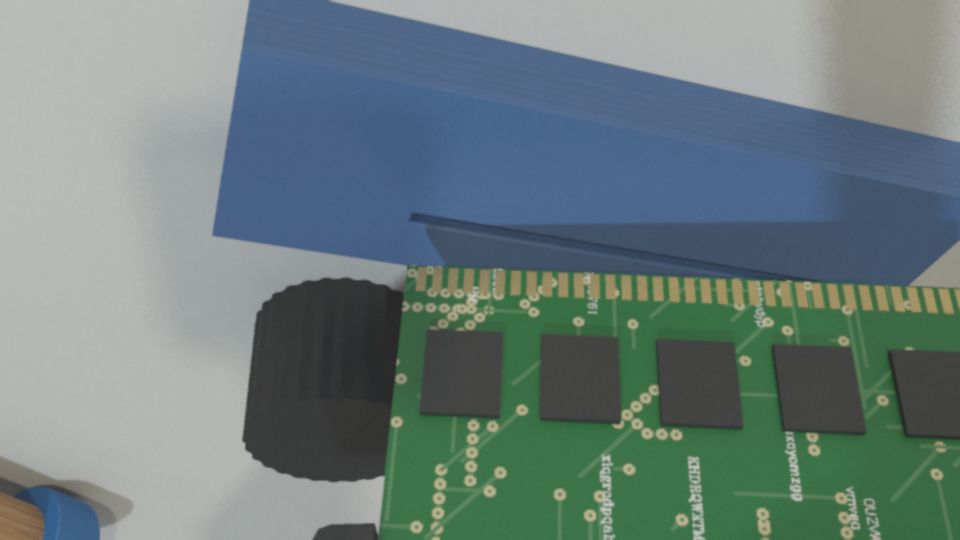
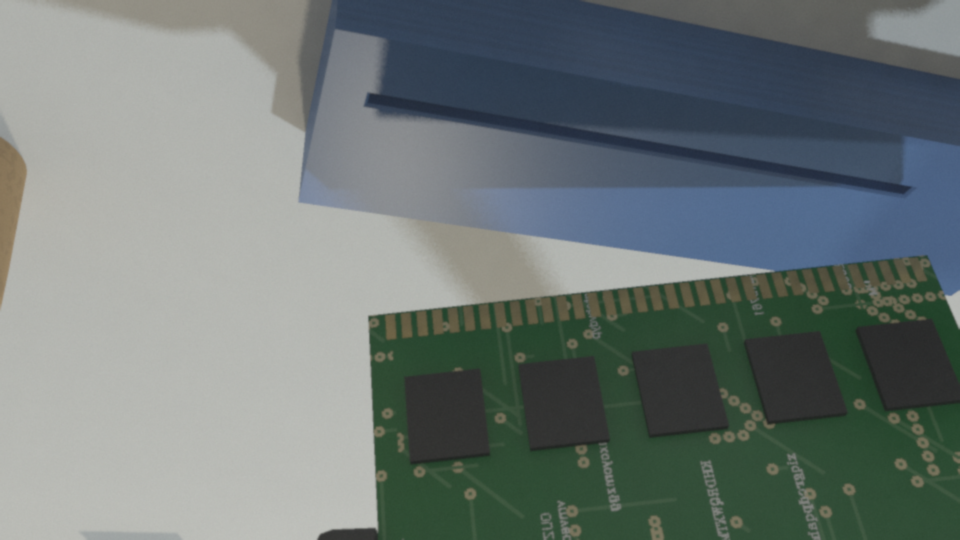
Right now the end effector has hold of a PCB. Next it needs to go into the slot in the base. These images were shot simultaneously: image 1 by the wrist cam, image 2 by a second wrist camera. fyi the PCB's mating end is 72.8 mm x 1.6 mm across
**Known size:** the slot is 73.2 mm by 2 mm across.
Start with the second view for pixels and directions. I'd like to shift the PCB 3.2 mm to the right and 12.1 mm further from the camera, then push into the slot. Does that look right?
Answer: No. That move goes the wrong way. Tilt the PCB's back end 6° to the left and 3° further from the camera, pivoting on its leading end. Twist it 18° clockwise, as seen from its back end. Shift the PCB 3.2 mm to the right and 12.1 mm nearer to the camera. Then push it straight in.
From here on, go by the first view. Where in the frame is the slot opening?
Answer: (653, 259)
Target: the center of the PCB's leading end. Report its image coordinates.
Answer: (690, 279)
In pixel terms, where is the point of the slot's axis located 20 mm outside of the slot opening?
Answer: (676, 377)
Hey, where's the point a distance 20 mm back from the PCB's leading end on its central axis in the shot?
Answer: (702, 423)
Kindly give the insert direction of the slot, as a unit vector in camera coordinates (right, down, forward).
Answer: [-0.05, -0.80, 0.60]
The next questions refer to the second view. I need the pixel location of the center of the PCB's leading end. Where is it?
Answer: (648, 287)
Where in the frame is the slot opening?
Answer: (658, 149)
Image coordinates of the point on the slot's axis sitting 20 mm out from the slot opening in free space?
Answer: (675, 289)
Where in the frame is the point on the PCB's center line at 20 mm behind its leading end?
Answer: (682, 428)
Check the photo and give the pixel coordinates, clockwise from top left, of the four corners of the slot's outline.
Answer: (379, 96), (906, 187), (896, 195), (376, 107)
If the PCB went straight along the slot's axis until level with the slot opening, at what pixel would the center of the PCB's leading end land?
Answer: (639, 205)
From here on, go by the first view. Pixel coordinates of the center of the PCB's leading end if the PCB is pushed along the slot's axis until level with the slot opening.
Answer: (674, 203)
